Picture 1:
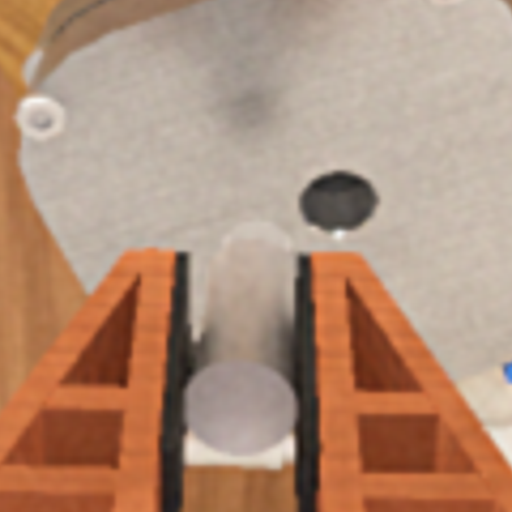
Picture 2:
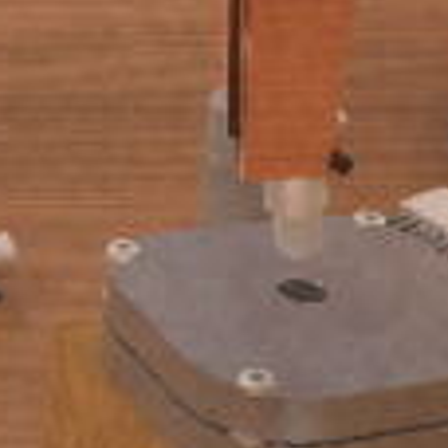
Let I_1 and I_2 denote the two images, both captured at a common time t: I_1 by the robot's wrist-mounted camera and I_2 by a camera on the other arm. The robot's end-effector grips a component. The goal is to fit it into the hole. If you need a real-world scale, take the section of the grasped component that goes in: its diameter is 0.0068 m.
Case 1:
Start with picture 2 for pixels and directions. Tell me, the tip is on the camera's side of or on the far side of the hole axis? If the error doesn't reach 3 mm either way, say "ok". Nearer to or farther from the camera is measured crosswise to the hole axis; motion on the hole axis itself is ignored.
Camera's side
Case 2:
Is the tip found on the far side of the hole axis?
No
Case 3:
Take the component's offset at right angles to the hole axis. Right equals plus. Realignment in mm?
1.2 mm
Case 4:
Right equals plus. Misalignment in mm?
-1.2 mm
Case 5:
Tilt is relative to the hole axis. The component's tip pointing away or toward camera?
away
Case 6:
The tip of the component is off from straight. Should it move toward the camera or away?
toward
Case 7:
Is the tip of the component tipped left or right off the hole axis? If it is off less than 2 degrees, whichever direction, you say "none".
Right
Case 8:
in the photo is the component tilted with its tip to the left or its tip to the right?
right
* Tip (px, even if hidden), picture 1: x=258, y=245
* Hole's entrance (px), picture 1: x=338, y=204
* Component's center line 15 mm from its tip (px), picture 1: x=249, y=323
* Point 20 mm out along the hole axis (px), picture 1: x=352, y=339
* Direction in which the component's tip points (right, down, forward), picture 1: [0.05, -0.47, 0.88]
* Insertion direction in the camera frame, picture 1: [-0.02, -0.66, 0.75]
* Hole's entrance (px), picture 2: x=303, y=290
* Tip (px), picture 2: x=300, y=249
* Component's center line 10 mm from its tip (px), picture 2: x=295, y=187
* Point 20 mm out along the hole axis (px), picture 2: x=322, y=165
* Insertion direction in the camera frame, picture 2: [-0.09, 0.91, 0.40]
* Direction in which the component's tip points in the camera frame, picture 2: [0.13, 0.87, 0.48]
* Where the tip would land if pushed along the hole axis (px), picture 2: x=290, y=315
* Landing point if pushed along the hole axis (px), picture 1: x=256, y=178
